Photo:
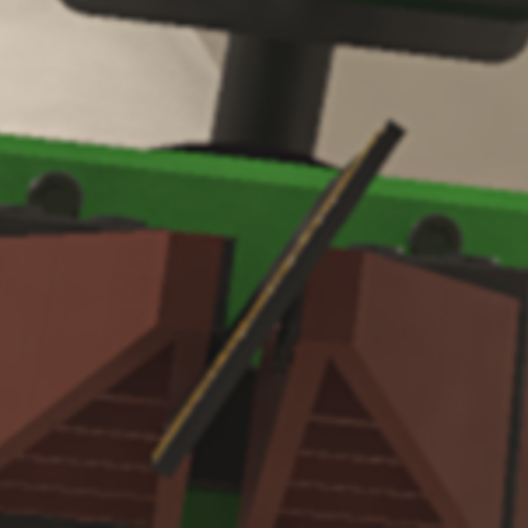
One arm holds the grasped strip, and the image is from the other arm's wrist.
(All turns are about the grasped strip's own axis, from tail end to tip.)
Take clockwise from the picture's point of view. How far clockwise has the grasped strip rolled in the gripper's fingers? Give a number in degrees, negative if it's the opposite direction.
28.1

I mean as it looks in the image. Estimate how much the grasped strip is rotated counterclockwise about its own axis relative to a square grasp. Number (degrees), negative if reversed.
-28.1

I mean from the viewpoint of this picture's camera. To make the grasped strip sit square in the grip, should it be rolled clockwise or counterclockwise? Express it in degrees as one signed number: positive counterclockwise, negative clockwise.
28.1

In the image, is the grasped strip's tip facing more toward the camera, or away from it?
Toward

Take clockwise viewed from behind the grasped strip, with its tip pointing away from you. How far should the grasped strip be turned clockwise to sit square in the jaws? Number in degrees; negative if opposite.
28.1
